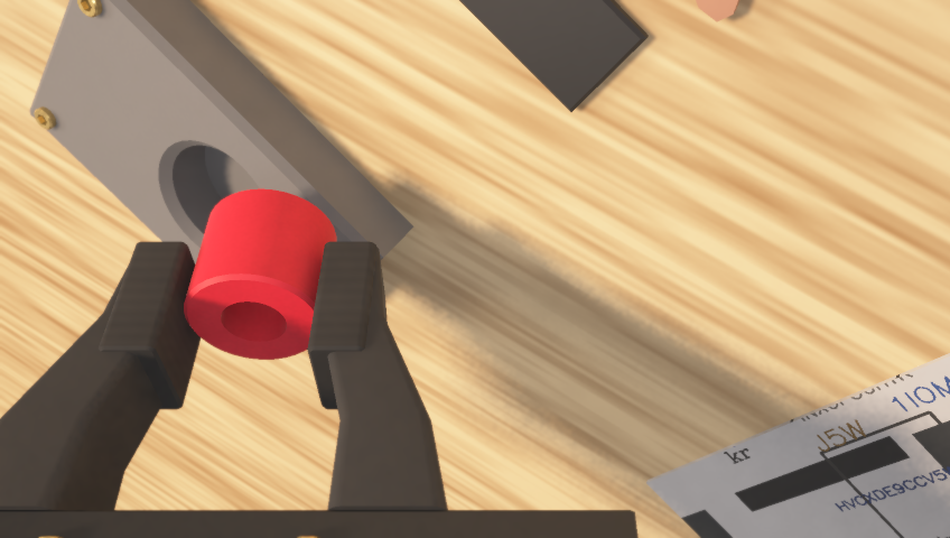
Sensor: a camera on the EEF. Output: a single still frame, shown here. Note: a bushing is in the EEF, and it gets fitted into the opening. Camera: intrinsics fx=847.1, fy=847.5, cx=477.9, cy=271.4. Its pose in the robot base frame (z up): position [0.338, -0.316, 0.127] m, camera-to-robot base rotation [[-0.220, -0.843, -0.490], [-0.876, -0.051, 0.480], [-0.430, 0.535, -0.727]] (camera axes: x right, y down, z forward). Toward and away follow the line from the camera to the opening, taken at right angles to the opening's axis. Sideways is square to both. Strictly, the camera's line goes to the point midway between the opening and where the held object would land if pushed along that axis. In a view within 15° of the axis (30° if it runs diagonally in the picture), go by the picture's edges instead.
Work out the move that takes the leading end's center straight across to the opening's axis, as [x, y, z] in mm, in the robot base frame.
[1.6, 22.0, 0.0]
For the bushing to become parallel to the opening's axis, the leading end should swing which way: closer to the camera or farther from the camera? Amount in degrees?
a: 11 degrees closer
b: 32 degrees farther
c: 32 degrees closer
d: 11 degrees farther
a
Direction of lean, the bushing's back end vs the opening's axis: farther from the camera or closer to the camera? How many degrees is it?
closer, 11 degrees
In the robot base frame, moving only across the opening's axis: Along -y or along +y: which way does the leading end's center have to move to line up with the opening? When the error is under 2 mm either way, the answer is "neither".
+y
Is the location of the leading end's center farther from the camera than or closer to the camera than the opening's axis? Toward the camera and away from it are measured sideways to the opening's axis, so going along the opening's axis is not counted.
closer
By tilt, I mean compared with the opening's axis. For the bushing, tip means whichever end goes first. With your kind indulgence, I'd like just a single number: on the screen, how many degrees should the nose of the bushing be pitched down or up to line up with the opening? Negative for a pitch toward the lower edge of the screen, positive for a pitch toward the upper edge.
-26°
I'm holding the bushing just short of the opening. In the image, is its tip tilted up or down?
Up
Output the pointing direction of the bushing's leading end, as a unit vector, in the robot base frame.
[0.31, 0.36, -0.88]
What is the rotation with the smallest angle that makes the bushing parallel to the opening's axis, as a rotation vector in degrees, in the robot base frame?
[-21, 19, 0]
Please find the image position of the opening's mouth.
(215, 205)
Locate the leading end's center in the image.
(273, 235)
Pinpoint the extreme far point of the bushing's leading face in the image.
(239, 265)
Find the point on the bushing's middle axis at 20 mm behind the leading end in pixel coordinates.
(255, 317)
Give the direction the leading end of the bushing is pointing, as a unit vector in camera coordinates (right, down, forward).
[0.00, -0.75, 0.66]
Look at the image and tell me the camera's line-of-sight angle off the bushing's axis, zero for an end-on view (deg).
48 degrees
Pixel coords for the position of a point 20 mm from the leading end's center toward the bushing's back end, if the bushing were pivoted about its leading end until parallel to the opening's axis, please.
(203, 292)
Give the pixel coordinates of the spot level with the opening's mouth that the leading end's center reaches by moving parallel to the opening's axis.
(298, 214)
